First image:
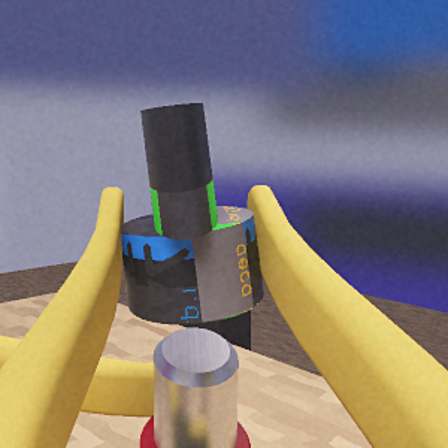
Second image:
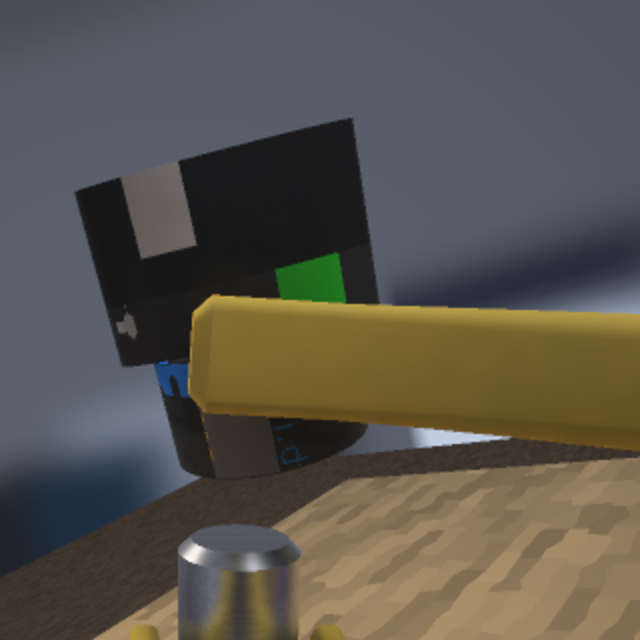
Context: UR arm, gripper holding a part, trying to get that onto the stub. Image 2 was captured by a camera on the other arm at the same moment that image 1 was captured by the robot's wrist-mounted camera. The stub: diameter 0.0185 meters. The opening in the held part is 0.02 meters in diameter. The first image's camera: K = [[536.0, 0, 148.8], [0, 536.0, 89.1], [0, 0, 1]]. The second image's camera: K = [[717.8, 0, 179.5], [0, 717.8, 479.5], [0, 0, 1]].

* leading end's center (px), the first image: (195, 298)
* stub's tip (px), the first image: (195, 348)
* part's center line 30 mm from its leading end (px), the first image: (177, 151)
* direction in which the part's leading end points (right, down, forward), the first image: [0.12, 0.99, -0.06]
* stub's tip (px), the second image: (239, 537)
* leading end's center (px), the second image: (271, 442)
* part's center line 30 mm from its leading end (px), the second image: (227, 229)
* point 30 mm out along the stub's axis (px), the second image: (243, 334)
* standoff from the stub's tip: 14.7 mm
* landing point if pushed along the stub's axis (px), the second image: (268, 538)
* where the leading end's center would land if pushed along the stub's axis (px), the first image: (195, 362)
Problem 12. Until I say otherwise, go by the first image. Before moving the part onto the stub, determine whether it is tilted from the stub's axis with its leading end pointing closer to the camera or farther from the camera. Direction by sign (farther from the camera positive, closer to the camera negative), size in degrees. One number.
-13
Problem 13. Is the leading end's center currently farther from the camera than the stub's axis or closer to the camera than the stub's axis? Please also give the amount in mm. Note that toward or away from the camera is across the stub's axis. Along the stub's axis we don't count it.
closer, 4.3 mm
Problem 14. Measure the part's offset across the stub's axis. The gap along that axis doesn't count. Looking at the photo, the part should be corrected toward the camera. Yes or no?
No
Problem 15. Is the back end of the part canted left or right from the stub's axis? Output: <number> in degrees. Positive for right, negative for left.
-8
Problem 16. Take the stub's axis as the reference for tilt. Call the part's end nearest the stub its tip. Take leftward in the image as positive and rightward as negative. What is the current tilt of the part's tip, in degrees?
-8°
